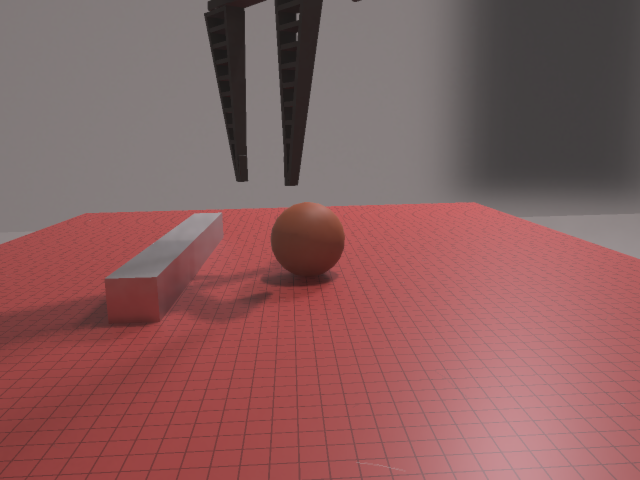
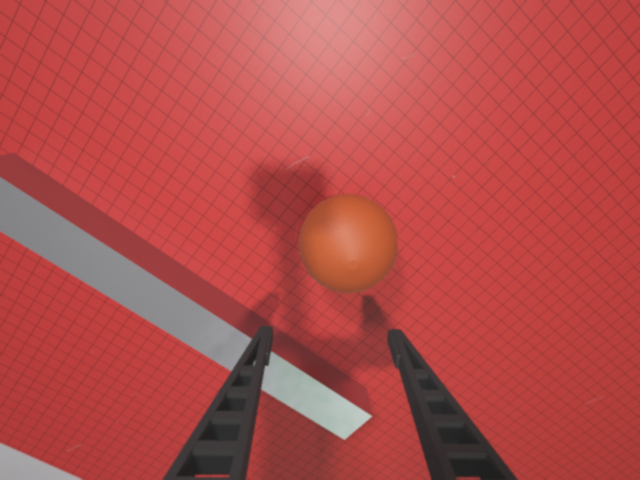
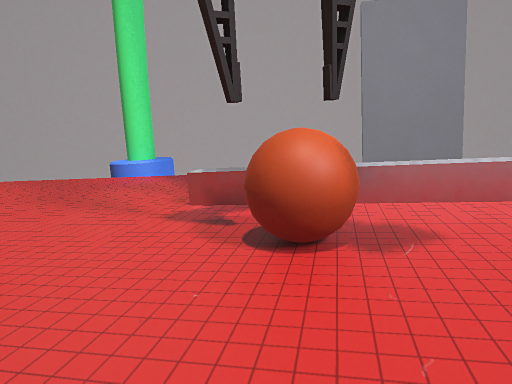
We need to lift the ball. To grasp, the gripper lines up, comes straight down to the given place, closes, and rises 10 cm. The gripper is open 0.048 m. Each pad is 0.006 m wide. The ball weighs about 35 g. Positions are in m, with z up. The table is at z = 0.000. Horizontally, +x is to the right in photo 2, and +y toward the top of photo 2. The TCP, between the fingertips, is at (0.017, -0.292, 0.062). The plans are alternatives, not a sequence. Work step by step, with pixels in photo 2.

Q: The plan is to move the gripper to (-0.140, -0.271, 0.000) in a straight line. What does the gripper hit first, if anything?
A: Path of the gripper's tip: (330, 333) to (41, 236)
Height above the table: 0.062 m to 0.000 m
After 0.106 m, a finger hits the steel bar at (82, 270).
Answer: The steel bar

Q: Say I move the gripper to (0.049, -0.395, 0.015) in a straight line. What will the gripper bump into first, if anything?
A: Path of the gripper's tip: (330, 333) to (375, 420)
Height above the table: 0.062 m to 0.015 m
After 0.097 m, a finger hits the steel bar at (328, 412).
Answer: The steel bar
